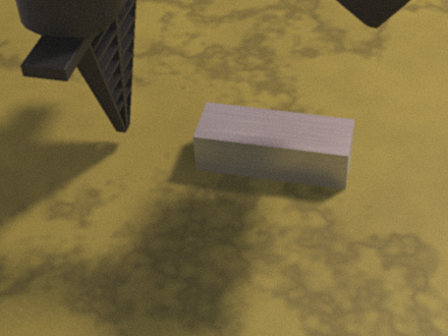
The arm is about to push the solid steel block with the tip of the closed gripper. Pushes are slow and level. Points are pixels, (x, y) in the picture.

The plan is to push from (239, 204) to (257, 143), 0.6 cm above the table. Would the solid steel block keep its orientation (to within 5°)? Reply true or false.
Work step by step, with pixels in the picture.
In the picture, it goes mostly up.
The center of mass is at (274, 144). Projected to the push's height, it's at (274, 151).
The push's line passes left of the center of mass.
Pushing up, left of the center of mass, turns it clockwise.
Answer: false
